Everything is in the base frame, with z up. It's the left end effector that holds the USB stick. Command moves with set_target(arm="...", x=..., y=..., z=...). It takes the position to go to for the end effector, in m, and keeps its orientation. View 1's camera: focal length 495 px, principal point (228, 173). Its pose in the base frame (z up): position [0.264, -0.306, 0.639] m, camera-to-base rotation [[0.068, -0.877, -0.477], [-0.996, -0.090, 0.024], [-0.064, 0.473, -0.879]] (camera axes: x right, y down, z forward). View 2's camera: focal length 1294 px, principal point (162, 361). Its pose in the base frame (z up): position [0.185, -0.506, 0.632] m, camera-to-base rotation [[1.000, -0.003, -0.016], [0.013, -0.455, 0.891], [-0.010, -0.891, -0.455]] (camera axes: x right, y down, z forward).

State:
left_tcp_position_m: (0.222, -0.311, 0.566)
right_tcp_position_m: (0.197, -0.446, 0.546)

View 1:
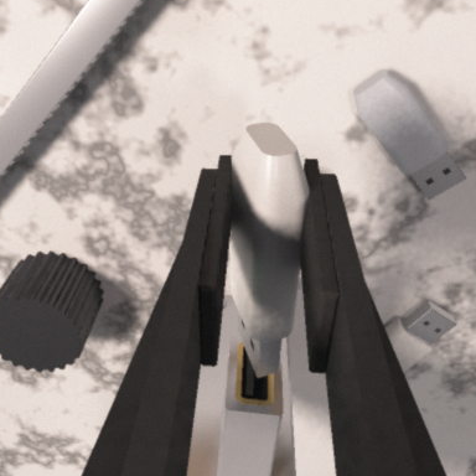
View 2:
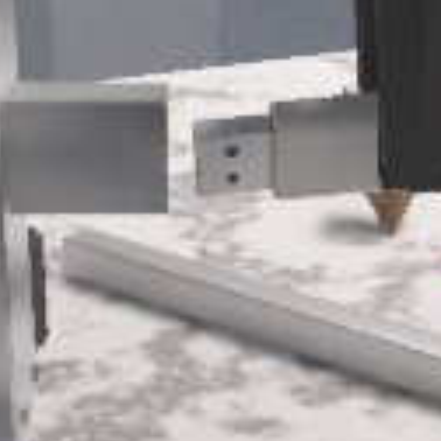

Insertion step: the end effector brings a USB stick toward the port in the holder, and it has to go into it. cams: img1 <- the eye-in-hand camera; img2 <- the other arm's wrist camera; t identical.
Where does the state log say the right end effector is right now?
(0.197, -0.446, 0.546)
